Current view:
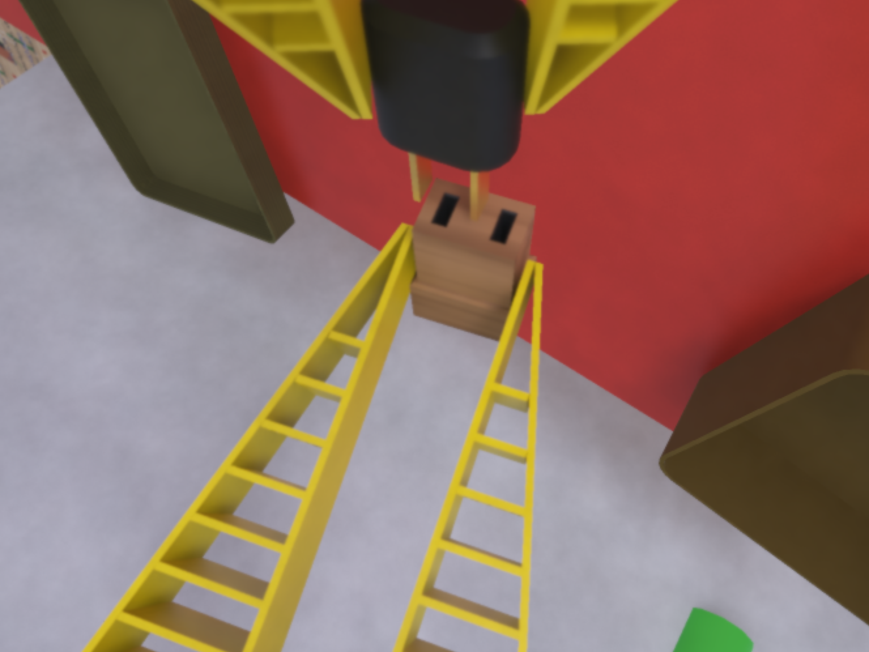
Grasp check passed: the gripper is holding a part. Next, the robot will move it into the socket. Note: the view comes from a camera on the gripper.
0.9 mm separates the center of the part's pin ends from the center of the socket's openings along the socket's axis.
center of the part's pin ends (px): (451, 200)
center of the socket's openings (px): (474, 218)
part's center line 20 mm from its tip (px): (448, 131)
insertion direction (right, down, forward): [-0.01, 0.42, 0.91]
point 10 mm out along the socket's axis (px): (474, 186)
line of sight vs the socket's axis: 36.7°
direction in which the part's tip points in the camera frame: [-0.01, 0.42, 0.91]
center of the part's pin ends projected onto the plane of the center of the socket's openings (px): (451, 203)

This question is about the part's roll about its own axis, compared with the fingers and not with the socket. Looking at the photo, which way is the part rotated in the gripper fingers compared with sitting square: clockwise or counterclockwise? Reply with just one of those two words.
clockwise

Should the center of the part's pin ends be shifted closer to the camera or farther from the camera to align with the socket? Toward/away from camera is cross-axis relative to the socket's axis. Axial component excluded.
closer

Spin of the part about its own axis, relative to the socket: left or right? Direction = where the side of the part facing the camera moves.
left

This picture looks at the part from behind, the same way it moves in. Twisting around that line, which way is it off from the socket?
Clockwise.

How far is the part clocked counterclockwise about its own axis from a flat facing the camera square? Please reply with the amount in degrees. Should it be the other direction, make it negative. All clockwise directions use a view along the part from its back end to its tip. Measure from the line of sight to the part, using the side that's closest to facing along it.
-24.7
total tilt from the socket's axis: 0.0°
